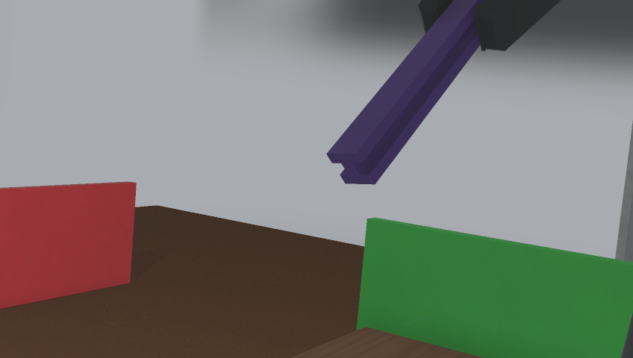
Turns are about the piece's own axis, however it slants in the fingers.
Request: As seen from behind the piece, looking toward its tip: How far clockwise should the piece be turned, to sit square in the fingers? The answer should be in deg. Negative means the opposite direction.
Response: -14
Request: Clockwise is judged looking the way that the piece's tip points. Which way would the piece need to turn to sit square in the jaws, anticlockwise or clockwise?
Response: anticlockwise
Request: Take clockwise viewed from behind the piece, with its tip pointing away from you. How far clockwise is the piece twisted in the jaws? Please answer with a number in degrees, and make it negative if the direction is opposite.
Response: 14
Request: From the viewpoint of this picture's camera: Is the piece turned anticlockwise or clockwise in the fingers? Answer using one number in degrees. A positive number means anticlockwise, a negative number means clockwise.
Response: 14
